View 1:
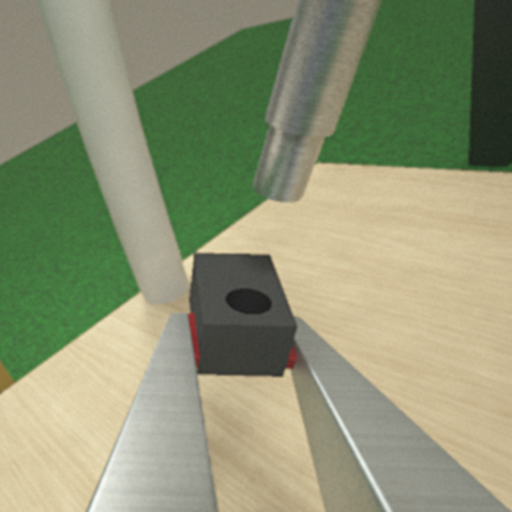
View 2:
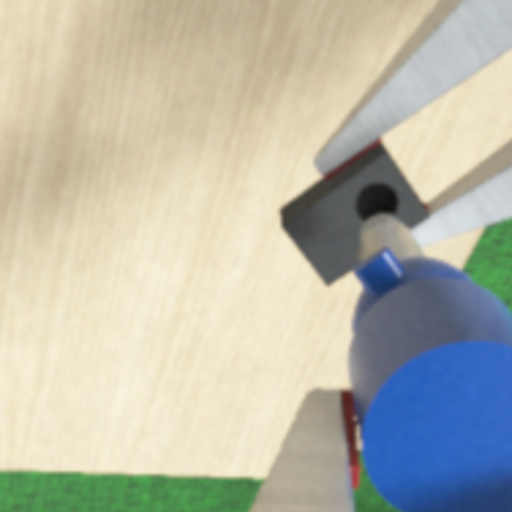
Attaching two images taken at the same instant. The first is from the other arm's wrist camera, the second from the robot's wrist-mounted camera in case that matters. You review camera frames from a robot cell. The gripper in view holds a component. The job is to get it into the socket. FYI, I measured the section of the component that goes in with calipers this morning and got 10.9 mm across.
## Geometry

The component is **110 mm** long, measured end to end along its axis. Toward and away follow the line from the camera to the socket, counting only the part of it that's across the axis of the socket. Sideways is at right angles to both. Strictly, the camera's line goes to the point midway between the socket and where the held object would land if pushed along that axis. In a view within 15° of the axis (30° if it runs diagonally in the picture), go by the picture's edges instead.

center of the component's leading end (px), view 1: (277, 191)
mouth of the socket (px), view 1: (248, 301)
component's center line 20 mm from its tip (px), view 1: (309, 91)
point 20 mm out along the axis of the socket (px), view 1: (263, 227)
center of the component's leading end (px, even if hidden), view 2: (382, 236)
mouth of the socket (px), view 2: (377, 203)
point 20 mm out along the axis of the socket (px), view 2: (387, 228)
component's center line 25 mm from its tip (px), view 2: (393, 264)
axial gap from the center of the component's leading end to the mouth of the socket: 27.7 mm
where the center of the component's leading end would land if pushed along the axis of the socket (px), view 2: (368, 201)
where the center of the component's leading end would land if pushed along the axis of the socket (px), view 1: (255, 297)

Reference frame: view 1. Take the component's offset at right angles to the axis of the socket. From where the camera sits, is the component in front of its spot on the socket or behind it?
behind
